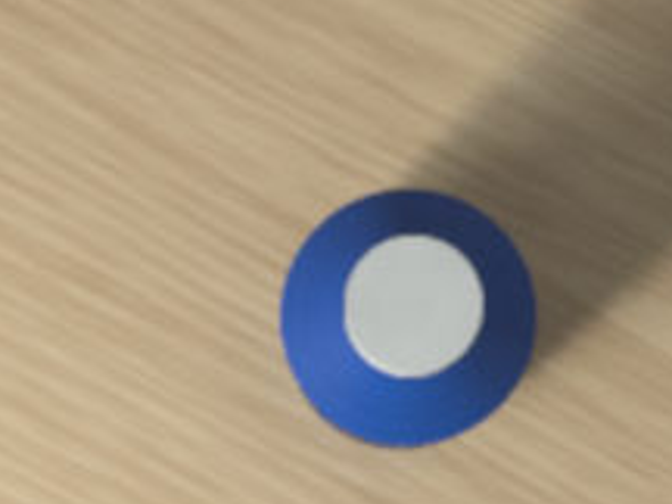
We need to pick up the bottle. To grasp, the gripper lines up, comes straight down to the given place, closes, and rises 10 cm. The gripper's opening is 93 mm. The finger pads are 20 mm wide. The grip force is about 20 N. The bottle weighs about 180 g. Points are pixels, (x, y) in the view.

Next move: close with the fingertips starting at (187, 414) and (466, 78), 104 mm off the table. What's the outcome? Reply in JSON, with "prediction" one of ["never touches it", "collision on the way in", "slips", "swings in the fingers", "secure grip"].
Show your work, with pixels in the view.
Way in: clear.
The fingers overlap it by 23 mm from their tips.
They meet a corner or a slope.
That's too steep for friction to hold.
Answer: {"prediction": "slips"}
